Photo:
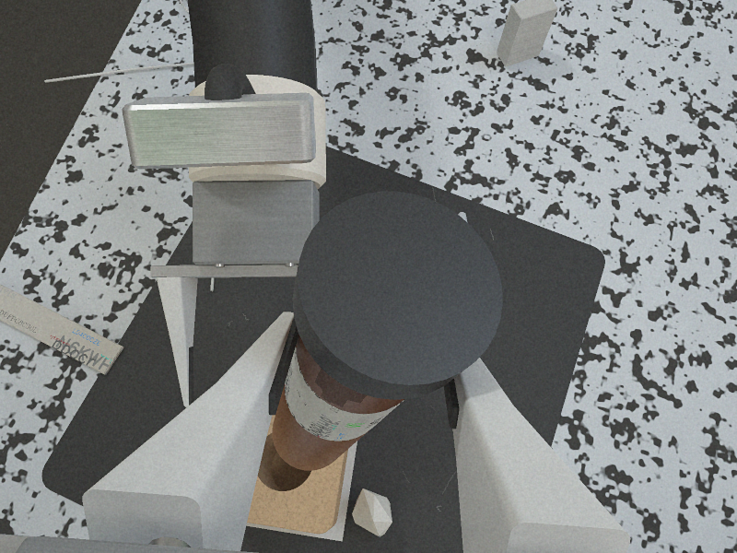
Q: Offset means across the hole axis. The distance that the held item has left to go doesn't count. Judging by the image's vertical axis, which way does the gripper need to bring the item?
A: Down
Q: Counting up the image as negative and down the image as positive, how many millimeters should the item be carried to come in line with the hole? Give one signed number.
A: +3.9 mm
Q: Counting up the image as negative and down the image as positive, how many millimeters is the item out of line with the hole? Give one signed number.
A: -3.9 mm
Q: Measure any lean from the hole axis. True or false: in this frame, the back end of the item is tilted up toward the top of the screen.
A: True
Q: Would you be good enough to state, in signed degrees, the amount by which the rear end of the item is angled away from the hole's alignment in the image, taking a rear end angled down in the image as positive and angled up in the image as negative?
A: -3°
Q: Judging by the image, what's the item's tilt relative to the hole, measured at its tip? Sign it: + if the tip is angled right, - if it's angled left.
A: -10°
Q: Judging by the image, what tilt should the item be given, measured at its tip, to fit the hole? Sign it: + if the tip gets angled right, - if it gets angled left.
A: 10°
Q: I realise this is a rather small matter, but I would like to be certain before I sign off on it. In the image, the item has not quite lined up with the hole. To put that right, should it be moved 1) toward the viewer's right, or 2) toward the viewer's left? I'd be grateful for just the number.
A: 2
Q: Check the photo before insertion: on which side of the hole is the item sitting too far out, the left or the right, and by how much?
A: The right, 18.9 mm
